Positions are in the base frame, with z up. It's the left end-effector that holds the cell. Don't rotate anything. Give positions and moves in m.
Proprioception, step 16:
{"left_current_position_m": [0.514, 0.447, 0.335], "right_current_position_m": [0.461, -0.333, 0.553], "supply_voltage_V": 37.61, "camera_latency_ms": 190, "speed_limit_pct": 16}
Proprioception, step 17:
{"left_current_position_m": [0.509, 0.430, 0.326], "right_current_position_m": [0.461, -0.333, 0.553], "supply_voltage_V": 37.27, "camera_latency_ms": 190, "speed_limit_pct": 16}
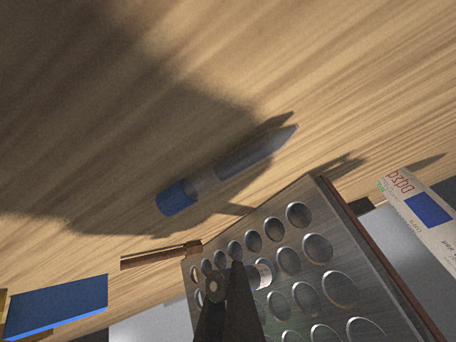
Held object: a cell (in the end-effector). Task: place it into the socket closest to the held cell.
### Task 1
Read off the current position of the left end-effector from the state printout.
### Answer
[0.509, 0.430, 0.326]

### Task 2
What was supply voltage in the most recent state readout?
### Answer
37.27 V

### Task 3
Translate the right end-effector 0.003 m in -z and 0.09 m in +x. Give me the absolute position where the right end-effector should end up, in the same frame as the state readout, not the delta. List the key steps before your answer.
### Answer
Now at [0.461, -0.333, 0.553]
Move by [0.090, 0.000, -0.003]
x: 0.461 + 0.090 = 0.551
y: -0.333 + 0.000 = -0.333
z: 0.553 - 0.003 = 0.550
Answer: [0.551, -0.333, 0.550]

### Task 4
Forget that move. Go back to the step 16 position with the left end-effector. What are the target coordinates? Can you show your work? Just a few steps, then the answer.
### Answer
Now at [0.509, 0.430, 0.326]
Move by [0.005, 0.017, 0.009]
x: 0.509 + 0.005 = 0.514
y: 0.430 + 0.017 = 0.447
z: 0.326 + 0.009 = 0.335
Answer: [0.514, 0.447, 0.335]
